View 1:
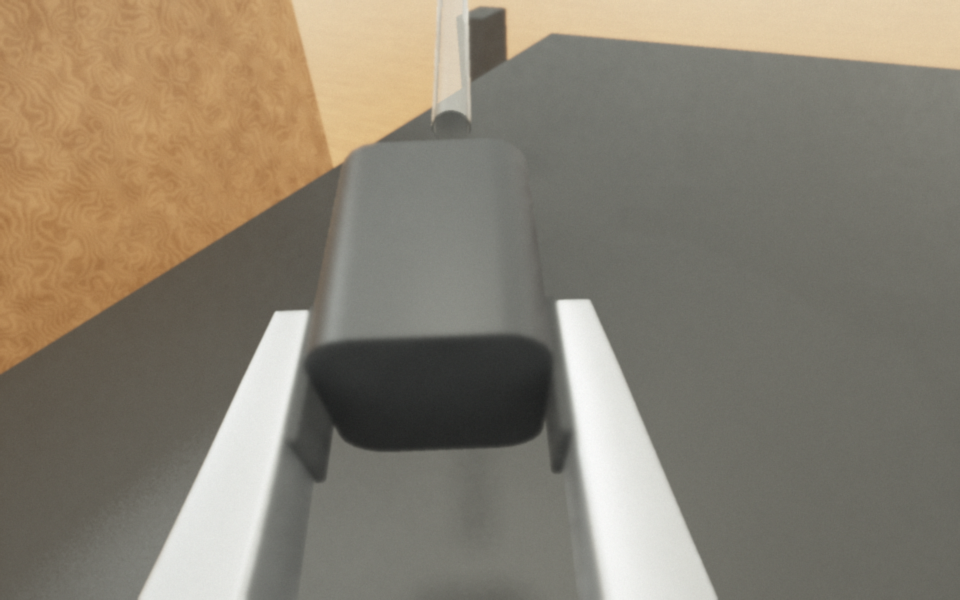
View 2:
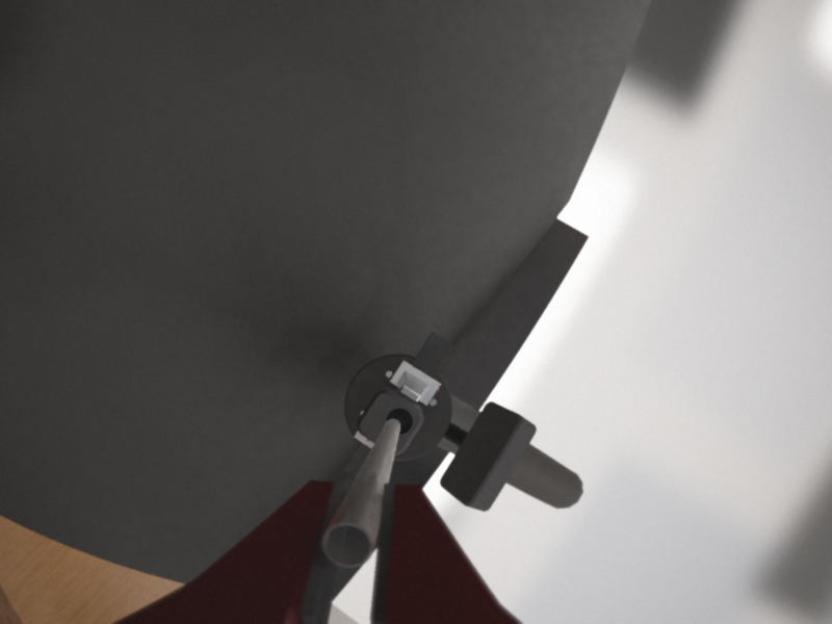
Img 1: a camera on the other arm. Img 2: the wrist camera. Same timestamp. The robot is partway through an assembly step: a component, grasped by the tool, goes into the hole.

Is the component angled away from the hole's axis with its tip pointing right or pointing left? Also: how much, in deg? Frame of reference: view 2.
0°
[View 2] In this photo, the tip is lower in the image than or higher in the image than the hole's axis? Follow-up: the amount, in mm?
lower, 0.1 mm
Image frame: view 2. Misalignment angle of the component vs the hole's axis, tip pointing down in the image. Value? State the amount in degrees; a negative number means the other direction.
0
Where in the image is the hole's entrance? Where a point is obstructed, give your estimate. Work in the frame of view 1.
(459, 190)
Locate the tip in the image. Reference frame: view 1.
(451, 127)
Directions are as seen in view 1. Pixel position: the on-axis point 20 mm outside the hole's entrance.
(458, 114)
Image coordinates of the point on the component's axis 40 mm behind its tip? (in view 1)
(452, 20)
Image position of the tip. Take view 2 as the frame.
(392, 426)
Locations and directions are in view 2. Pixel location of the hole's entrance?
(399, 421)
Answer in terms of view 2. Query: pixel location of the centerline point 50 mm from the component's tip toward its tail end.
(385, 444)
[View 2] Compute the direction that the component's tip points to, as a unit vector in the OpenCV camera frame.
[-0.01, 0.15, 0.99]
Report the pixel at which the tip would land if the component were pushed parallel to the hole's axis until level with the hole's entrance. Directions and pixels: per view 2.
(394, 421)
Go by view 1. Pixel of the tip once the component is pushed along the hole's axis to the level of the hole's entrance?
(451, 200)
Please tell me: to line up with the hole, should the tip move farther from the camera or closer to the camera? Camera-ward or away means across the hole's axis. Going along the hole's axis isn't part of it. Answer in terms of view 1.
closer
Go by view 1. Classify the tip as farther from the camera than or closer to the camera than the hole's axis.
farther
